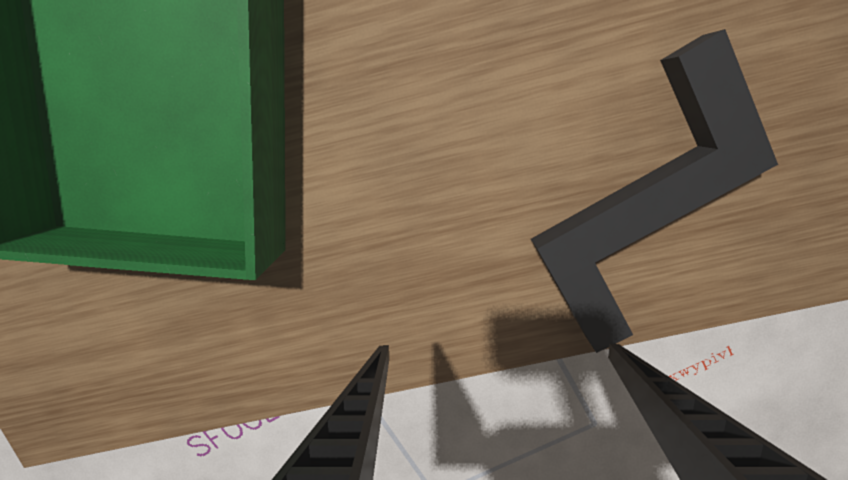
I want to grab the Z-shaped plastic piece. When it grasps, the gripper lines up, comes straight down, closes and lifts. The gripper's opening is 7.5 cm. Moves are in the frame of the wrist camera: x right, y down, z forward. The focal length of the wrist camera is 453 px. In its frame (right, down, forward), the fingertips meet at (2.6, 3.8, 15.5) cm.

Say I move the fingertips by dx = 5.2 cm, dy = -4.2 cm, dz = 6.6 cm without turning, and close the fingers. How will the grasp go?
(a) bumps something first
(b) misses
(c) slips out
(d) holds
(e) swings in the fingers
d

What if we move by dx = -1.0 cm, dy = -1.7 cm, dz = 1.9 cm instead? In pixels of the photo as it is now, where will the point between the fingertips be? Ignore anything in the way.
(464, 295)

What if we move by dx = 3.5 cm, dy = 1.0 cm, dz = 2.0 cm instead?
(579, 364)

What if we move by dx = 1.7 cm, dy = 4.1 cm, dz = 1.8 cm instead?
(534, 446)

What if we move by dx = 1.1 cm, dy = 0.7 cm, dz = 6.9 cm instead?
(498, 330)
